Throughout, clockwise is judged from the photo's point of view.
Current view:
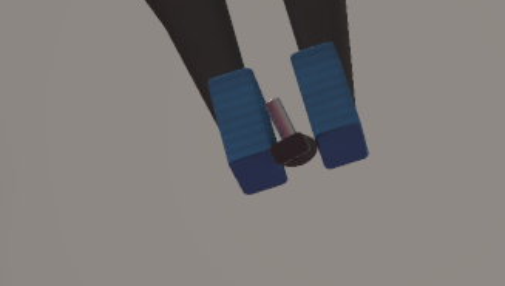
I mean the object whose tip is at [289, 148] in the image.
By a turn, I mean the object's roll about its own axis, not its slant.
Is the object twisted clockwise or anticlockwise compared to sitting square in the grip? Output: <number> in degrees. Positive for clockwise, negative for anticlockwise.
-10

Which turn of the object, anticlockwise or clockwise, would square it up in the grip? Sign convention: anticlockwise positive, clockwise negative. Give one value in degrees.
-10
